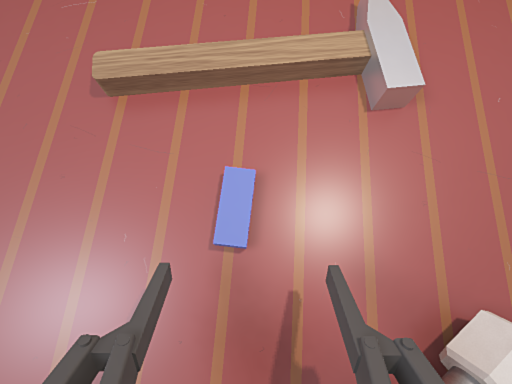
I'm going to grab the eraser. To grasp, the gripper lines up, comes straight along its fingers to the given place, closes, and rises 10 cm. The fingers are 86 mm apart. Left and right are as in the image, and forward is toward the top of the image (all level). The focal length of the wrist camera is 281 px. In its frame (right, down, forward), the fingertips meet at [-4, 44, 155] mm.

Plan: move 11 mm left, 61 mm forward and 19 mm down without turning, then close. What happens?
The fingers miss it, and close on air.

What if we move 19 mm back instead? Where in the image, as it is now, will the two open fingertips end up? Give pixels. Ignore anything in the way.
[168, 308] and [329, 310]
